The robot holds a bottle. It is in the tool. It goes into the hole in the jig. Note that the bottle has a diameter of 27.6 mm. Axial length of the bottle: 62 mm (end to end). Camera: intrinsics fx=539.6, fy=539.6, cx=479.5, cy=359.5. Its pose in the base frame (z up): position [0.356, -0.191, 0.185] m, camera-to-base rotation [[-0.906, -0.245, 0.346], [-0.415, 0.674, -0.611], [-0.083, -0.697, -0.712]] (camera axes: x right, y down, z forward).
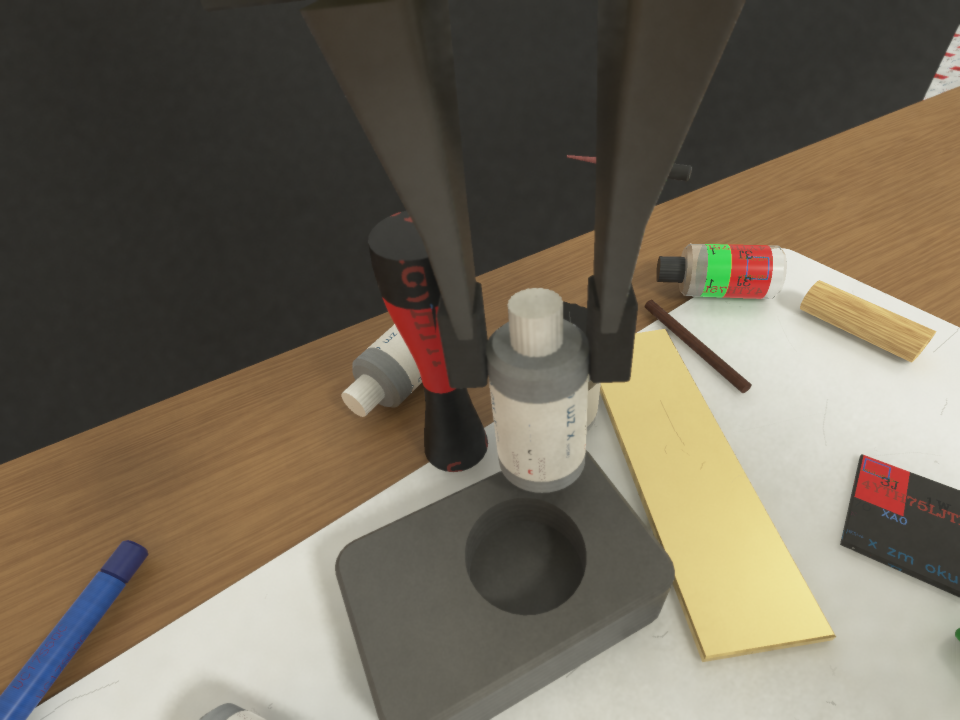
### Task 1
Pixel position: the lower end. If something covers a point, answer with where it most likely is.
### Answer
(541, 461)
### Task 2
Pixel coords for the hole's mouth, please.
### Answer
(525, 551)
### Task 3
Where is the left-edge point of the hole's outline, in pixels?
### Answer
(464, 551)
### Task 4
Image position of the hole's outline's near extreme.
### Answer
(525, 615)
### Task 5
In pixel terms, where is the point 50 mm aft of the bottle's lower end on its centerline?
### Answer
(536, 339)
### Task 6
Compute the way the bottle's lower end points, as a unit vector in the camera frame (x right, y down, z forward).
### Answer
[0.10, 0.76, 0.64]
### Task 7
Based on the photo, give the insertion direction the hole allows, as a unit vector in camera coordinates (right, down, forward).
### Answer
[0.08, 0.70, 0.71]
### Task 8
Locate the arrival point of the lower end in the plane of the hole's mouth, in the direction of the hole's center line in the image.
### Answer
(541, 476)
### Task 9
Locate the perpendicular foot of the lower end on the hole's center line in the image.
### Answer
(524, 537)
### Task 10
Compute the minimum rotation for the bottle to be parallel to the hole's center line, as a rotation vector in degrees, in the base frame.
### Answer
[-5, -3, 0]
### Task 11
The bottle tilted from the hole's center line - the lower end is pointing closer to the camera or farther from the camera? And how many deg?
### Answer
closer, 6°
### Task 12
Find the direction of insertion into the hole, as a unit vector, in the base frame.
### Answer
[0.00, 0.00, -1.00]
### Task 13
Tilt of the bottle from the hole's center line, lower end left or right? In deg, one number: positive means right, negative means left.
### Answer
1
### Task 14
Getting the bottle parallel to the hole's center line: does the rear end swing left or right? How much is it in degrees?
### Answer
right, 1°
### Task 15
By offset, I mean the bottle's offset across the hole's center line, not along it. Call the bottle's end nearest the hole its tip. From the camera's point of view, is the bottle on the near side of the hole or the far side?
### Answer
The far side.
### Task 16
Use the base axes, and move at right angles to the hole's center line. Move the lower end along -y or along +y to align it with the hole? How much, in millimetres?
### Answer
+y, 26.6 mm
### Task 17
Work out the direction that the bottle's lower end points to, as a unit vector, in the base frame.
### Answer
[-0.06, 0.08, -1.00]
